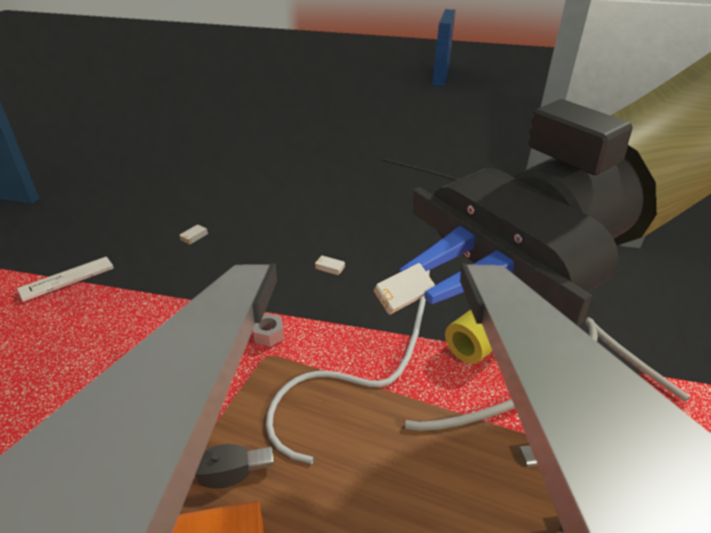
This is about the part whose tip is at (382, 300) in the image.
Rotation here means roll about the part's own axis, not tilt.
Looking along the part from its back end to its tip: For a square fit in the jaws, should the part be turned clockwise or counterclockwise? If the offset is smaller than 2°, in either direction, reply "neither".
clockwise
